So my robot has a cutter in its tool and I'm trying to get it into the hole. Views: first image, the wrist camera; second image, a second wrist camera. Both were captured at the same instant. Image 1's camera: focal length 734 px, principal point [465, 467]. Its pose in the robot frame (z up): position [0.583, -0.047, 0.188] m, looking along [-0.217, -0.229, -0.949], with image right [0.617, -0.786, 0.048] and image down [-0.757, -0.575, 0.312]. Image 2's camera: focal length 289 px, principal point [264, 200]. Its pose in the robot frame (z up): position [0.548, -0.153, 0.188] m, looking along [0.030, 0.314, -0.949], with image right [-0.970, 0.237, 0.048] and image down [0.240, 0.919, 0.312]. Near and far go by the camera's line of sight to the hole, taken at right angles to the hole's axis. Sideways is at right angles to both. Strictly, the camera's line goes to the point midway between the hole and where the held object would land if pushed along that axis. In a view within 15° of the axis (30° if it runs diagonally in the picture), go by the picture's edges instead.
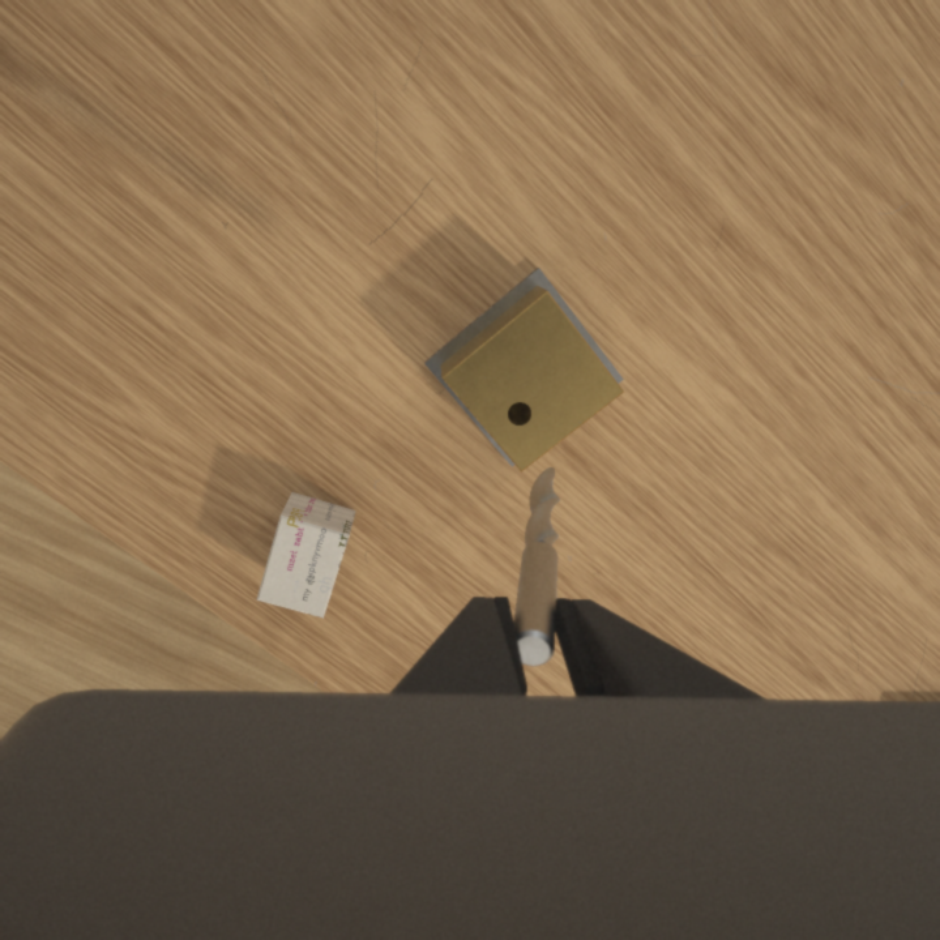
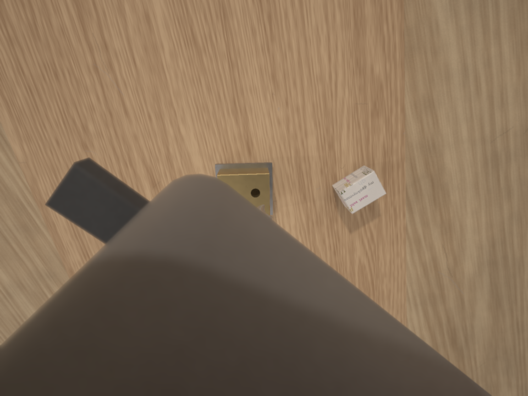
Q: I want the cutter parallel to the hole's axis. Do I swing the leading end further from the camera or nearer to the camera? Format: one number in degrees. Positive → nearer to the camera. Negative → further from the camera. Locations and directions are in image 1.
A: 0

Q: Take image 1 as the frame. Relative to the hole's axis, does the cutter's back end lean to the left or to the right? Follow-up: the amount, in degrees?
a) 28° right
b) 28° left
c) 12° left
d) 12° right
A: c

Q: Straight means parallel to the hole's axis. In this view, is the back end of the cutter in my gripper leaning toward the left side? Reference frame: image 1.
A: Yes

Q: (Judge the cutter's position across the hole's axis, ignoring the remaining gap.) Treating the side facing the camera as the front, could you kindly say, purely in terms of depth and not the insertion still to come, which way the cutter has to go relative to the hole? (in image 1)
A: Toward the front

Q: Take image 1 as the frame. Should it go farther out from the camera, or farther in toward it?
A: Farther in toward the camera, 4 mm.
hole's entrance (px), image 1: [519, 414]
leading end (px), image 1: [546, 479]
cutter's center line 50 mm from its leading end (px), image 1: [535, 607]
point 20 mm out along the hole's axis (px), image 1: [529, 433]
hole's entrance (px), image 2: [255, 193]
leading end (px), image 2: [259, 208]
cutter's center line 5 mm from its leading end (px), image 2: [262, 211]
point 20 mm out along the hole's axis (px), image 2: [256, 202]
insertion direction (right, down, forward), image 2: [-0.05, -0.31, 0.95]
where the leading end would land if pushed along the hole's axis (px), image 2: [257, 187]
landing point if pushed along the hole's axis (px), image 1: [522, 428]

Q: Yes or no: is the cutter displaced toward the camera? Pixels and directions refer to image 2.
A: Yes
